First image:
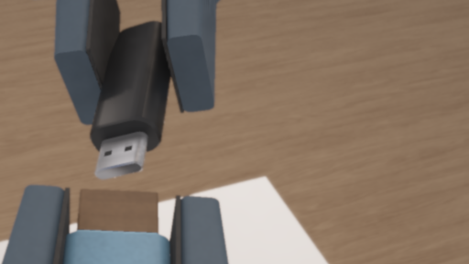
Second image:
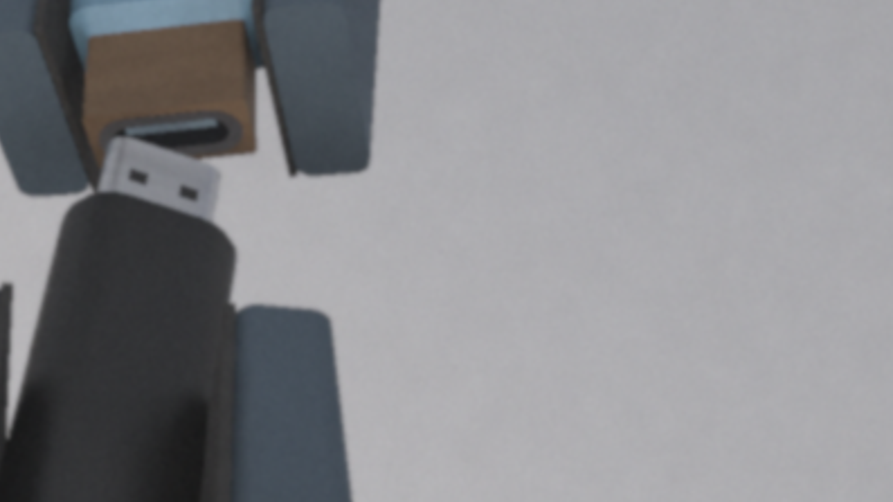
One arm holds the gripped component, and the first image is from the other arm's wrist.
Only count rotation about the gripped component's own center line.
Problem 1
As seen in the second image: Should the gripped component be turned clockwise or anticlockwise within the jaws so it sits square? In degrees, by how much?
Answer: Anticlockwise, 13.5°

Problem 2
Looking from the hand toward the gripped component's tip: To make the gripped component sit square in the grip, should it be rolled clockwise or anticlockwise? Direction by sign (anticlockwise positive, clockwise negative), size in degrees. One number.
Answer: +13.5

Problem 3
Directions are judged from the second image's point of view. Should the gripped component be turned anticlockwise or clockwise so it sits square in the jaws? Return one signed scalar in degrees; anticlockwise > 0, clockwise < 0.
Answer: +13.5

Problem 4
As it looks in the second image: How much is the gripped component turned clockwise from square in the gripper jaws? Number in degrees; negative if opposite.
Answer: +13.5

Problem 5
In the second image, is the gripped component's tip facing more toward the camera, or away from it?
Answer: Away
